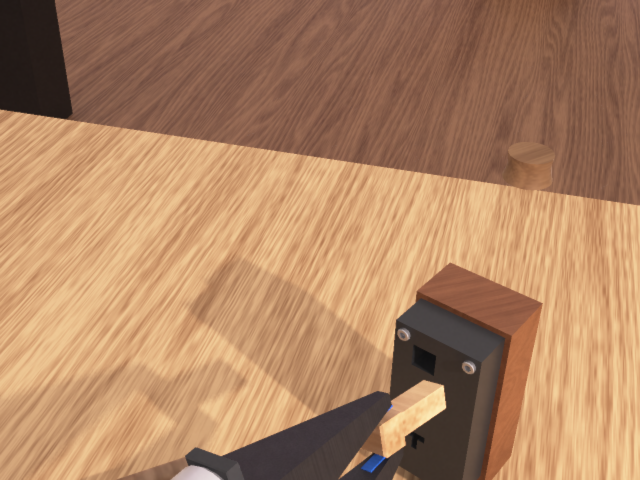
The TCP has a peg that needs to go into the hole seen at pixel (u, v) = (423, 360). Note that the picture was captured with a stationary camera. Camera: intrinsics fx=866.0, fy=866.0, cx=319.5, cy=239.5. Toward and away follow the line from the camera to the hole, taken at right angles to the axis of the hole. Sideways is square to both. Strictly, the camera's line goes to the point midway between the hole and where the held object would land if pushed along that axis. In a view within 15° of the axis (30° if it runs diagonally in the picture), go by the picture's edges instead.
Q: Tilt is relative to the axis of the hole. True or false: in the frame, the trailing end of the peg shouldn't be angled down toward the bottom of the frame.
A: False

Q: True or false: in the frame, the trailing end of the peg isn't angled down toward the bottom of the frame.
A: True

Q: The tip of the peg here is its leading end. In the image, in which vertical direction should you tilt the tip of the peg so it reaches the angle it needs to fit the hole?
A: Up

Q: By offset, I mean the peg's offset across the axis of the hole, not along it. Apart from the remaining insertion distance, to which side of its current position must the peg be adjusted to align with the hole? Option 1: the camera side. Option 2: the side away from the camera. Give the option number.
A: 2

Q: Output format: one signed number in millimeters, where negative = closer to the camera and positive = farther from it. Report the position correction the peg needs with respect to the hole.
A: 8.0

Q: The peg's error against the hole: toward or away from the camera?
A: Toward

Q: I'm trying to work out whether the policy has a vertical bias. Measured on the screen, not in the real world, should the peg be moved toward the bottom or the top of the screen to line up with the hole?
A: Top

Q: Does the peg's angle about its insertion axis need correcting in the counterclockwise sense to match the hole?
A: No.

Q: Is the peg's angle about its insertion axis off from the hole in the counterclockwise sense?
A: Yes.

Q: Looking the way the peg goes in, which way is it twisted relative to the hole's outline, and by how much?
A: Counterclockwise, 19.2°
